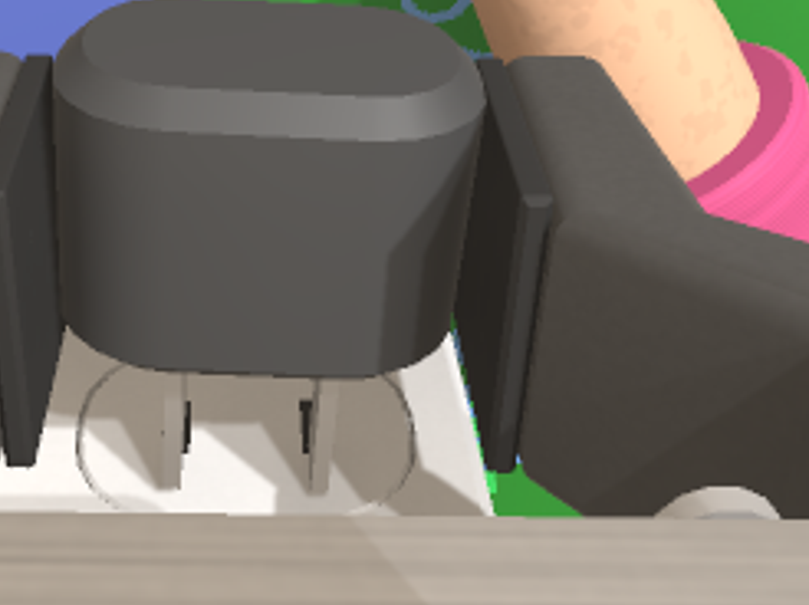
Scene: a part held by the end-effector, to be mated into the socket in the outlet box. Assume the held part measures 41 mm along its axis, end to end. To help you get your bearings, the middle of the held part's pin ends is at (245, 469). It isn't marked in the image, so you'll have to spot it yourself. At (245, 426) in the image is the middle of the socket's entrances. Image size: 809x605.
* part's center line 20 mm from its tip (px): (256, 284)
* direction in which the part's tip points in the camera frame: [-0.05, 0.86, 0.51]
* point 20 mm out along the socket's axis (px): (246, 246)

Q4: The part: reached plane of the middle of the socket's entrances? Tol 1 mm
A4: yes
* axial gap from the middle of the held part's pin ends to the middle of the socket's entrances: 0.04 cm
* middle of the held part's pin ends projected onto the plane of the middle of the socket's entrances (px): (245, 473)
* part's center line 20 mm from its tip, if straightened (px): (246, 284)

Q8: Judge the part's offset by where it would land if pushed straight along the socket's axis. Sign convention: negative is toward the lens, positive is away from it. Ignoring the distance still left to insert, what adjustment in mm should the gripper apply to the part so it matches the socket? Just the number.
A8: 6.1

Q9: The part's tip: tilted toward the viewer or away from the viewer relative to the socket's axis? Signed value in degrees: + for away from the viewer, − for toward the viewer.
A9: 0

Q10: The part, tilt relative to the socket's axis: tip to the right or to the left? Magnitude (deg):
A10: 2 deg left

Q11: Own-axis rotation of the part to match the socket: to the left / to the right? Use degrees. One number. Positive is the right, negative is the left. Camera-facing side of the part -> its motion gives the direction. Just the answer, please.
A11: 2

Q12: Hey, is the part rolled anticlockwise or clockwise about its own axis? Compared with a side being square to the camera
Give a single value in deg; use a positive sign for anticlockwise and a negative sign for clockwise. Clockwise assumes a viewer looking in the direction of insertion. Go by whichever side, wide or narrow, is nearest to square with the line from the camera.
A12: 2
